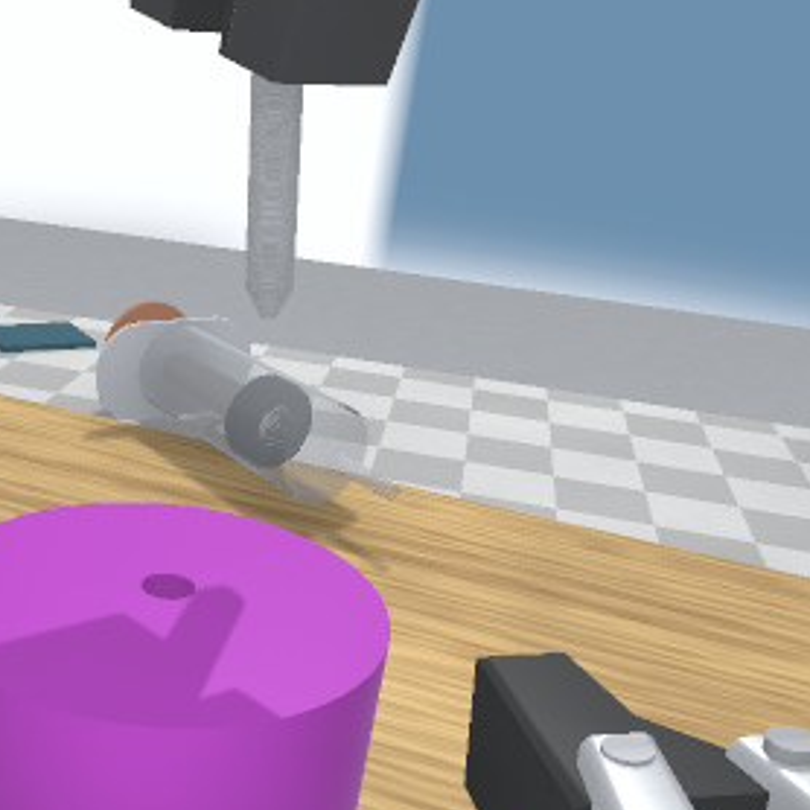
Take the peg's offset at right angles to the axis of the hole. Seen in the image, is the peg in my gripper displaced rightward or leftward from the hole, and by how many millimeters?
Rightward, 9.1 mm

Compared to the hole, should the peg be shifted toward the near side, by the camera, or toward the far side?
Toward the near side, 21.2 mm.

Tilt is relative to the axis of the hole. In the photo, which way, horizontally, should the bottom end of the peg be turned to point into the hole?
Left

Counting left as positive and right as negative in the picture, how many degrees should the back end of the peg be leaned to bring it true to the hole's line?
-5°

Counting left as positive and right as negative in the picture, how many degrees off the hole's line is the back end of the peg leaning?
5°
